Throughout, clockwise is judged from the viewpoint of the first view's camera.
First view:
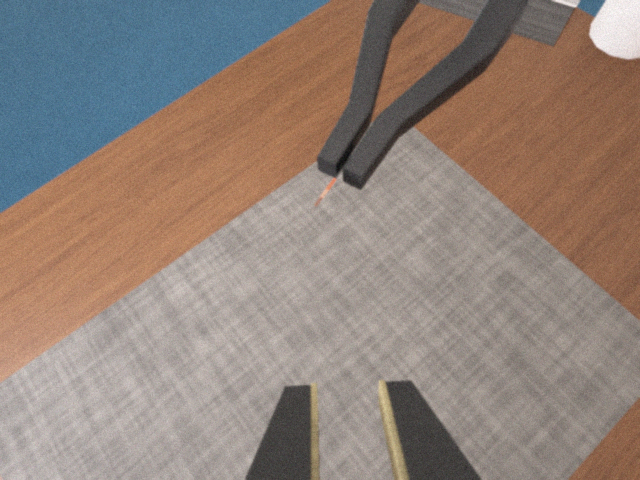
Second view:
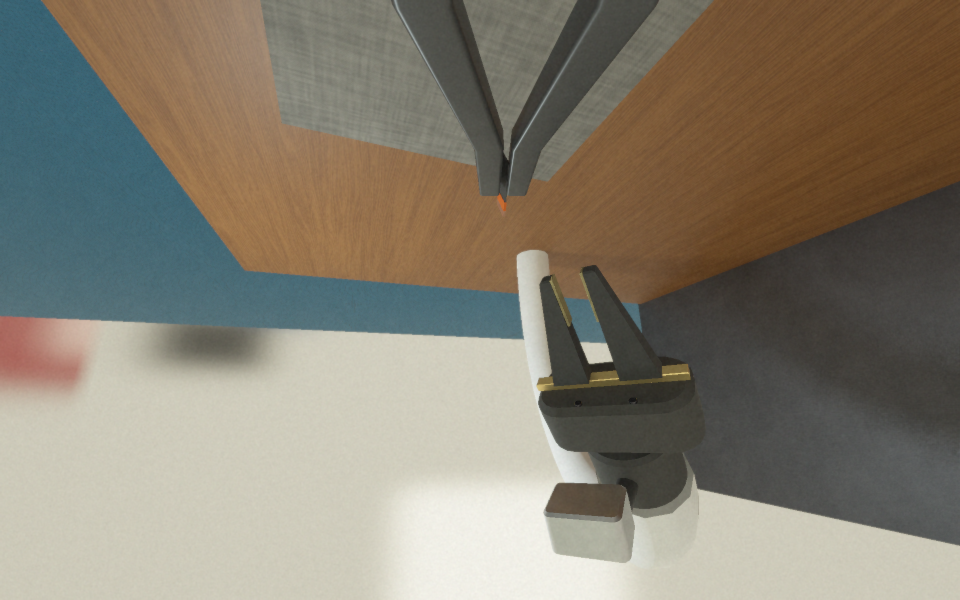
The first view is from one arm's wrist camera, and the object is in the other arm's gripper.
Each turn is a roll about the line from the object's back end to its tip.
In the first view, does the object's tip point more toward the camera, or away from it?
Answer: toward
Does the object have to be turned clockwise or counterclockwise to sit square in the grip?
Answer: counterclockwise
